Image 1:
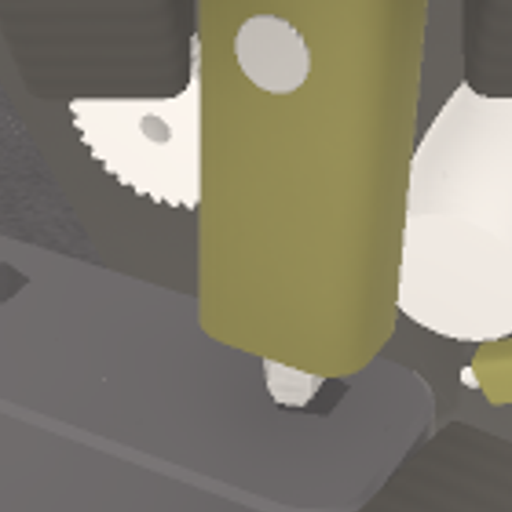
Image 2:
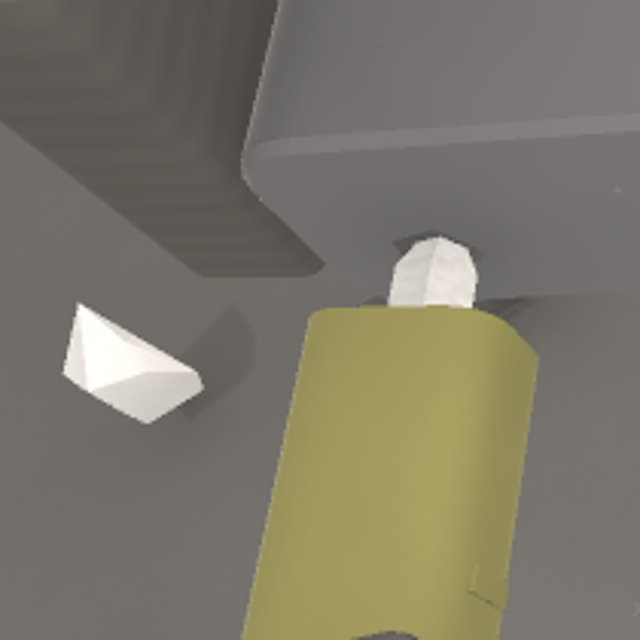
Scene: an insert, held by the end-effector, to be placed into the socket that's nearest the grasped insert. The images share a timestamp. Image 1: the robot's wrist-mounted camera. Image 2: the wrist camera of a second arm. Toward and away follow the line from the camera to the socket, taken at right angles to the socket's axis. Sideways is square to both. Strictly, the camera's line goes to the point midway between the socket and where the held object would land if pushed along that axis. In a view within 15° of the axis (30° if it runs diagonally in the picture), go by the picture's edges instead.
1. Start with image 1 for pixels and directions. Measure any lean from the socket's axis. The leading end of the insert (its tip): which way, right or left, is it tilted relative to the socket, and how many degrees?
Left, 2.8°
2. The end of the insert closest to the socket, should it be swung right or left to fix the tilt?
It should be swung right.
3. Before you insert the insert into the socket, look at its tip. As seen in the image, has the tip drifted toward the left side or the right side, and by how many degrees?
The left side, 2.8 degrees
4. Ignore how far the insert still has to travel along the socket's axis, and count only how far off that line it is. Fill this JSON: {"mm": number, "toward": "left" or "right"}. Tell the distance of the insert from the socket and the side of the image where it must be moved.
{"mm": 1.1, "toward": "right"}
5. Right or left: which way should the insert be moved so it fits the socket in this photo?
right
